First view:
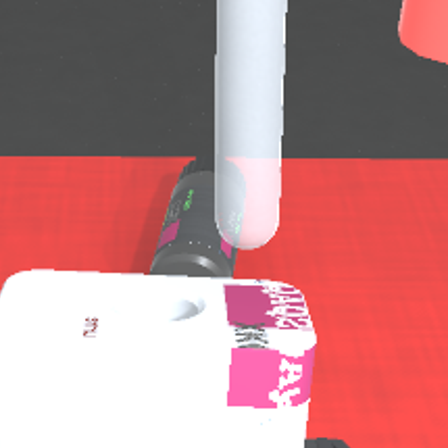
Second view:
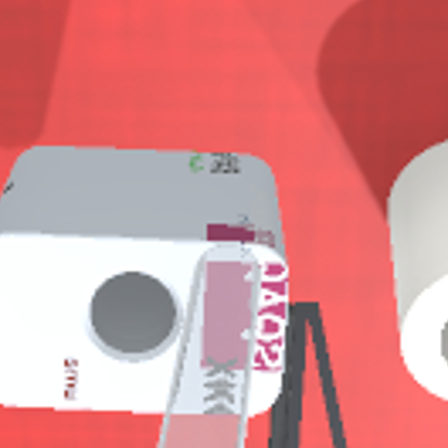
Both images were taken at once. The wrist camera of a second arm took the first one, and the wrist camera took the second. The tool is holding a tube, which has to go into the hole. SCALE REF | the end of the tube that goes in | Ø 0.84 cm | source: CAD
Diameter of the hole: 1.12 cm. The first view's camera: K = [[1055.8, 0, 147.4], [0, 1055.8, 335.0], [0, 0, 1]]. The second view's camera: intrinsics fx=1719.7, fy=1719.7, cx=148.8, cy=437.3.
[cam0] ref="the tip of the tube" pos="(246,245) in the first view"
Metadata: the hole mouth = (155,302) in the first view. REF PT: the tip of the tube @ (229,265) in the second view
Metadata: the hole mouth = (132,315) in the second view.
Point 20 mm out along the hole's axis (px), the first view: (163,150)
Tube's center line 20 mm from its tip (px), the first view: (249,100)
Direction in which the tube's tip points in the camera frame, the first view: [0.03, 0.88, 0.47]
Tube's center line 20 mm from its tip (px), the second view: (219,331)
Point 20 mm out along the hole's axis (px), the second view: (125,370)
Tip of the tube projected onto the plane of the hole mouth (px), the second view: (229,253)
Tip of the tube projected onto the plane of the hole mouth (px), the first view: (243,282)
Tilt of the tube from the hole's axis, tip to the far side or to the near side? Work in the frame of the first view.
Far side
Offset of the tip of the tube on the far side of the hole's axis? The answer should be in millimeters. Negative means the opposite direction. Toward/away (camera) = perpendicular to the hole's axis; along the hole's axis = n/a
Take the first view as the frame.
9
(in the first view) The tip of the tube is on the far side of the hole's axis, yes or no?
Yes
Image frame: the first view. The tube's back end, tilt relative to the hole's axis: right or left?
Left
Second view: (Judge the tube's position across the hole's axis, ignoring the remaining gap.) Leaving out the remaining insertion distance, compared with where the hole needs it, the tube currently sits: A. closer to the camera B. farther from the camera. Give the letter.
A
